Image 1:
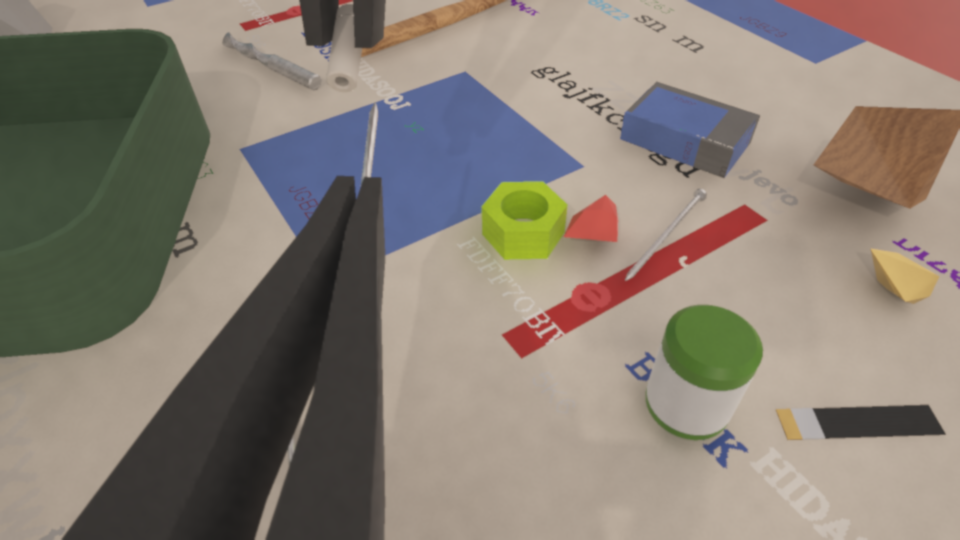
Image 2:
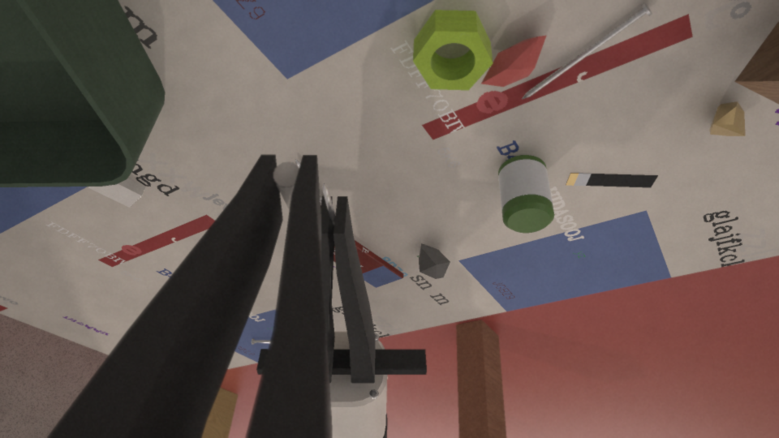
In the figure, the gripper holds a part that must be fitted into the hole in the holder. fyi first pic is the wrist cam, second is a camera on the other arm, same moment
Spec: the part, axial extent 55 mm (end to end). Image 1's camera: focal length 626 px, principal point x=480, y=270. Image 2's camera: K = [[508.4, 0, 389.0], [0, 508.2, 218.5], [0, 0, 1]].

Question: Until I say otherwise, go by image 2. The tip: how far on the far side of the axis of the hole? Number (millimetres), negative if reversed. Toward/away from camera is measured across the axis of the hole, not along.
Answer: +3.8
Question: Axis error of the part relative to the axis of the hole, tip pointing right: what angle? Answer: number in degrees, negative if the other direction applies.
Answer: 0
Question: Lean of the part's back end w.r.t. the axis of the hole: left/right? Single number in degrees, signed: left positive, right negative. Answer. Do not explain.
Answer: 0
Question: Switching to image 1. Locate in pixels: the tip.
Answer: x=375, y=102
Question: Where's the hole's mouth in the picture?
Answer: x=341, y=83
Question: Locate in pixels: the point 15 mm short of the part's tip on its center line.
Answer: x=369, y=148
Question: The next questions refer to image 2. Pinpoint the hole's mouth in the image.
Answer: x=299, y=202
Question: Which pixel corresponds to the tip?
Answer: x=324, y=183
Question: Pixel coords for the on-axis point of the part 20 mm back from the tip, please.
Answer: x=329, y=203
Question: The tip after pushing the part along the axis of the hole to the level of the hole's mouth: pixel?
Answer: x=324, y=183
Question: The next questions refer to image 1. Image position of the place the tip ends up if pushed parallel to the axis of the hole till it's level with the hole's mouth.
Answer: x=375, y=102
